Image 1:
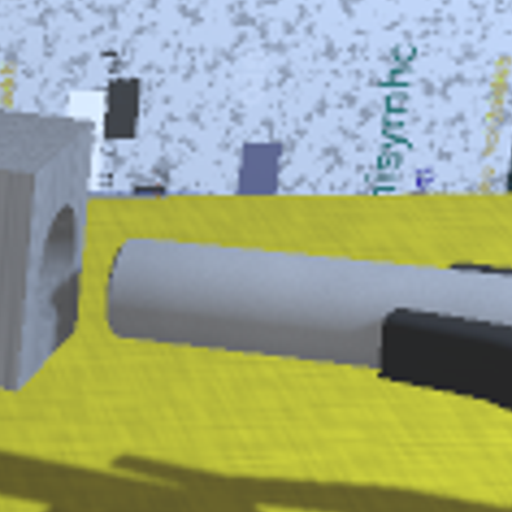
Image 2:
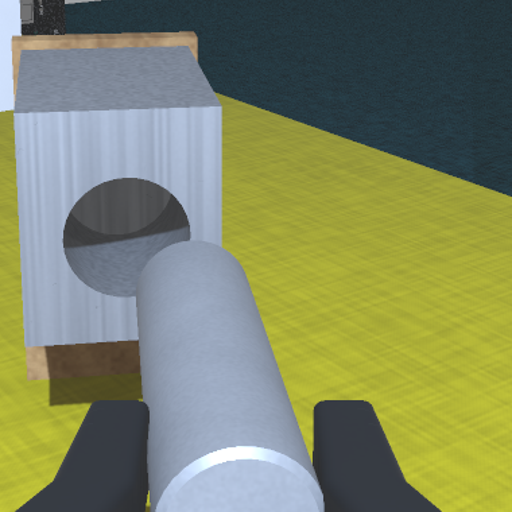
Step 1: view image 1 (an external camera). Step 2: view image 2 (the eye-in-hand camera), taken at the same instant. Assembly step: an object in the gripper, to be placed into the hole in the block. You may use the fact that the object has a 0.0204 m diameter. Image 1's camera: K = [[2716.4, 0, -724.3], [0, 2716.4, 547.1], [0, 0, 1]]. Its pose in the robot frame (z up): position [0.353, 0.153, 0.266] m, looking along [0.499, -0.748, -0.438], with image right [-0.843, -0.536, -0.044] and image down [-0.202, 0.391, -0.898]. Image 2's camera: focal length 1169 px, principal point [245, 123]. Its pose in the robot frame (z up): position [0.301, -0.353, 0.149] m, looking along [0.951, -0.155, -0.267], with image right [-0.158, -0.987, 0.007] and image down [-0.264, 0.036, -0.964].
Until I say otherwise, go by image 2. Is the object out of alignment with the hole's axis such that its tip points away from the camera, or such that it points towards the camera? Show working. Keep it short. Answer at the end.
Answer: If it were straight, the object would be seen about 25° from end-on
It's seen about 20° from end-on
Its tail end leans 25 - 20 = 5° towards the camera, so its tip points away from the camera
Final answer: Away
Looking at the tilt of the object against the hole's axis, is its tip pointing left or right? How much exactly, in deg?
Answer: Right, 2°
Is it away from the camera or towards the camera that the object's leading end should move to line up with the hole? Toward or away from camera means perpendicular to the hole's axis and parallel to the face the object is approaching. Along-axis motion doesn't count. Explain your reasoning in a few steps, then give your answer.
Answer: Image 2: tip at [192, 292], hole at [127, 238]
Image 1: tip at [121, 287], hole at [57, 263]
Let g be the gap along the axis, d the offset away from image 2's camera, and s the offset to the right in image 2
s ≈ 9.3 mm
In image 2 it looks 11.8 mm out along the axis: 0.36 g + 0.93 d - 0.05 s = 11.8
In image 1 it looks 13.3 mm out along the axis: 0.96 g + 0.14 d + 0.22 s = 13.3
Solving: g = 10.4 mm, d = 9.2 mm
Final answer: Towards
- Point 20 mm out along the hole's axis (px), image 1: [156, 278]
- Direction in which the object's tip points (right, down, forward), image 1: [-0.81, -0.16, 0.56]
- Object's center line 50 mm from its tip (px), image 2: [217, 417]
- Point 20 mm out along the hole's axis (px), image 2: [134, 280]
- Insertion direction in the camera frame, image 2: [-0.16, -0.26, 0.95]
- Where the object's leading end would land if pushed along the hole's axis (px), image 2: [186, 270]
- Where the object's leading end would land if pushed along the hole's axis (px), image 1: [71, 279]
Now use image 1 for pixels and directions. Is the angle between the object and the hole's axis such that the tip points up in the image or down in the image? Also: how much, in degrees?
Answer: Down, 2°
